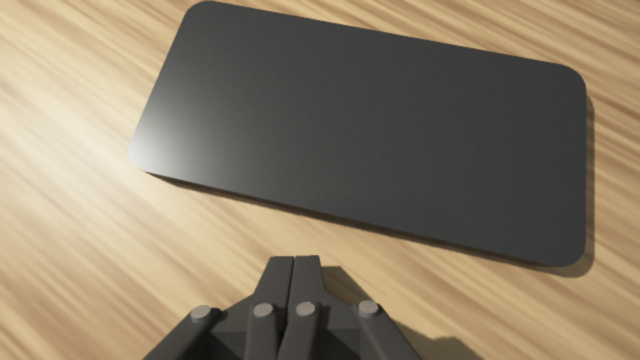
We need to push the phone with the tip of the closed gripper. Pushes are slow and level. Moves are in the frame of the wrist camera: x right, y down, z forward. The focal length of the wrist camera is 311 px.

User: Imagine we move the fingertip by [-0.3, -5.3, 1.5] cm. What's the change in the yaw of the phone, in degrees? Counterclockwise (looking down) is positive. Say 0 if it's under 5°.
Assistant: -22

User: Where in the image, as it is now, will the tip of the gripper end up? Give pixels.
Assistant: [290, 123]

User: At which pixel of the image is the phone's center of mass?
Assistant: [359, 121]

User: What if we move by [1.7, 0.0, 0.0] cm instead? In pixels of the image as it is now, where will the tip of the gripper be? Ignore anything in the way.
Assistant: [344, 270]

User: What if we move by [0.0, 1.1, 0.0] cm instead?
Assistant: [295, 303]

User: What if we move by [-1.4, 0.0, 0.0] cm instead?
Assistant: [255, 270]

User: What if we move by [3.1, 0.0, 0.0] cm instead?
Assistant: [387, 270]
